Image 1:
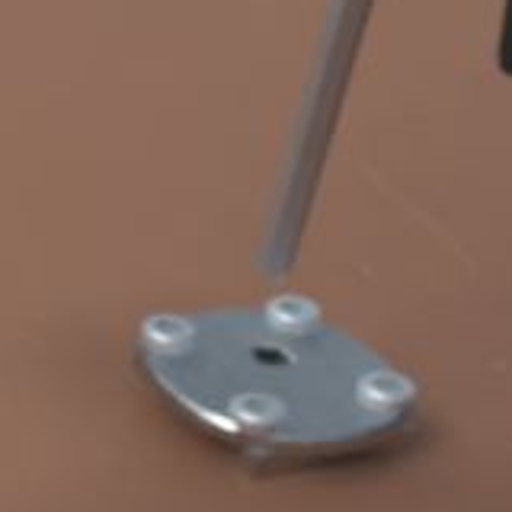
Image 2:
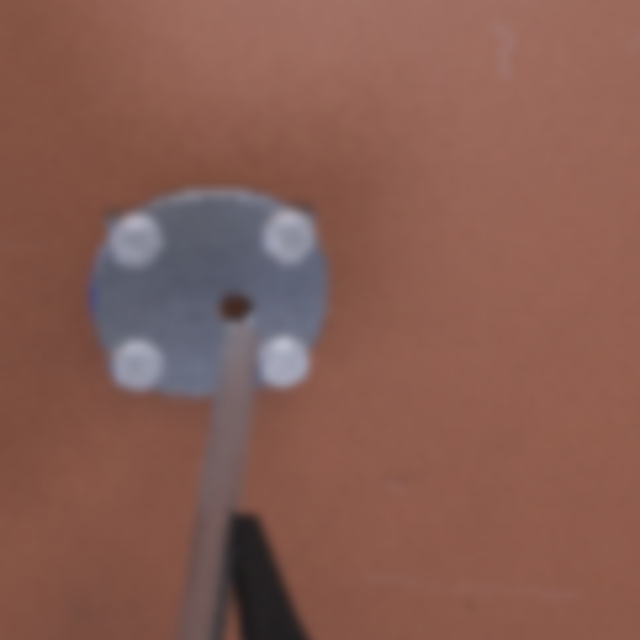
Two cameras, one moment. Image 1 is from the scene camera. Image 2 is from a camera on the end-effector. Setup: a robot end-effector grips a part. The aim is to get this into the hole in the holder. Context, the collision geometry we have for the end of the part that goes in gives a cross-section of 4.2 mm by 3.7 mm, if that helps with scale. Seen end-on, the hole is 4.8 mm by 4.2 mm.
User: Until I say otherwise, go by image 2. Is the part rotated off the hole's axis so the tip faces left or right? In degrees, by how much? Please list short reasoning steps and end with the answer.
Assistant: Tip at (242, 336)
50 mm back along its center line: (205, 600)
If it were straight, that would be at (292, 597)
The difference has a component of 85.6 px left
At about 11.18 px/mm, that's 85.6 / 11.18 = 7.7 mm
Its rear end leans asin(7.7 / 50) = 9° that way, so its tip points right
Answer: right, 9°
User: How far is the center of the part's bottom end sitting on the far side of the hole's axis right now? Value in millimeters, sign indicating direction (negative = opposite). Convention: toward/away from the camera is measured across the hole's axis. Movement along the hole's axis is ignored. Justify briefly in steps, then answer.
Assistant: Image 2: tip at (242, 336), hole at (236, 310)
Image 1: tip at (271, 270), hole at (271, 354)
Let g be the gap along the axis, d the offset away from image 2's camera, and s the offset to the right in image 2
s ≈ 0.2 mm
In image 2 it looks 3.1 mm out along the axis: 0.46 g + 0.89 d = 3.1
In image 1 it looks 9.2 mm out along the axis: 0.89 g + 0.34 d + 0.3 s = 9.2
Solving: g = 11.1 mm, d = -2.3 mm
Answer: -2.3
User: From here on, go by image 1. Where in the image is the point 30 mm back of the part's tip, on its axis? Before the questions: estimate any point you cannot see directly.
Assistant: (340, 41)
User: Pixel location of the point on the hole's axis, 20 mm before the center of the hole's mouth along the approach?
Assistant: (299, 195)
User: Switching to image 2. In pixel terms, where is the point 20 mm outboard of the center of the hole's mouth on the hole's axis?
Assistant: (251, 390)
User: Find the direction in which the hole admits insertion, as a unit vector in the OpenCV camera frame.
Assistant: [0.00, -0.52, 0.85]
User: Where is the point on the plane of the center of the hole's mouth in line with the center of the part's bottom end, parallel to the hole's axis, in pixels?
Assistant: (234, 294)
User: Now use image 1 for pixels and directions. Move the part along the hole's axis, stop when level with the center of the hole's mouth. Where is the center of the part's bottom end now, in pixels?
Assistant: (256, 357)
